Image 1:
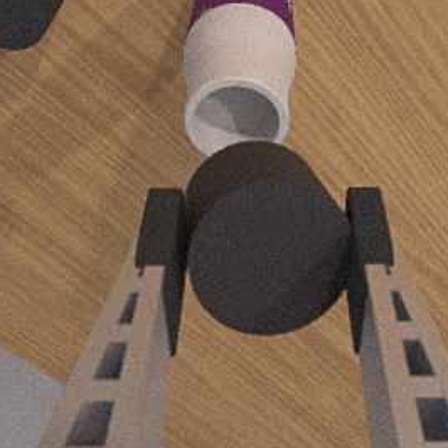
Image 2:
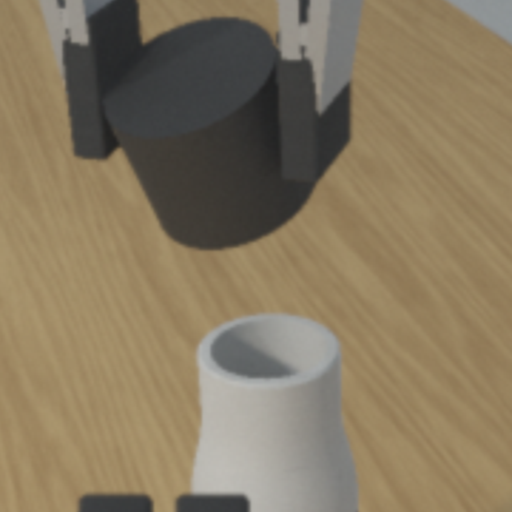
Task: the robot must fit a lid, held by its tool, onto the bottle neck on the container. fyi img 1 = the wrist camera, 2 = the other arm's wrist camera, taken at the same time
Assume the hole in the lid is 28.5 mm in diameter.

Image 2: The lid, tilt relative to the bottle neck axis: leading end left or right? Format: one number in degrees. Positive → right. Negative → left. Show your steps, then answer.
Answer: Leading end at x=237, y=189
20 mm back along its center line: x=201, y=106
If it were straight, that would be at x=231, y=85
The difference has a component of 31.0 px left
At about 5.74 px/mm, that's 31.0 / 5.74 = 5.4 mm
Its back end leans asin(5.4 / 20) = 16° that way, so its leading end points right
Answer: 16
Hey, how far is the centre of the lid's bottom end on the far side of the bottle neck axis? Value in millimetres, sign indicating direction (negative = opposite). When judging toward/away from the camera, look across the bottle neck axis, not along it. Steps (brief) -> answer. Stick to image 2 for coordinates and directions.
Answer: Image 2: leading end at x=237, y=189, bottle neck at x=268, y=347
Image 1: leading end at x=253, y=207, bottle neck at x=236, y=123
Let g be the gap along the axis, d the offset away from image 2's camera, and s the offset to the right in image 2
s ≈ -4.4 mm
In image 2 it looks 29.1 mm out along the axis: 0.86 g + 0.51 d = 29.1
In image 1 it looks 4.9 mm across the axis (right is positive): 0.44 d - 0.9 s = 4.9
Solving: g = 32.6 mm, d = 2.1 mm
Answer: 2.1
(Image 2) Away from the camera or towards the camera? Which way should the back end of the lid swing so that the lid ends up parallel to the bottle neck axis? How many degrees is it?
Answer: Away, 16 degrees
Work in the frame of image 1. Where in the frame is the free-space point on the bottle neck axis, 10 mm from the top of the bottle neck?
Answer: x=234, y=146
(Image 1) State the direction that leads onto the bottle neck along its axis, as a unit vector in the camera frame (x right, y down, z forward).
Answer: [-0.02, -0.57, 0.82]
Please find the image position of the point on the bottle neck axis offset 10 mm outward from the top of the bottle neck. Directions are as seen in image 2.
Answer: x=266, y=302
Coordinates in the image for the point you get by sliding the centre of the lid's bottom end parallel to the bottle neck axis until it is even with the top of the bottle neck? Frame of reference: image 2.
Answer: x=245, y=343
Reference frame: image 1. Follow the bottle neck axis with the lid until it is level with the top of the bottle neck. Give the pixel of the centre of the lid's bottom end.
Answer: x=254, y=124
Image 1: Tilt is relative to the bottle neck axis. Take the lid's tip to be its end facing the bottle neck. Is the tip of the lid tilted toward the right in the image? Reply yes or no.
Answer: no
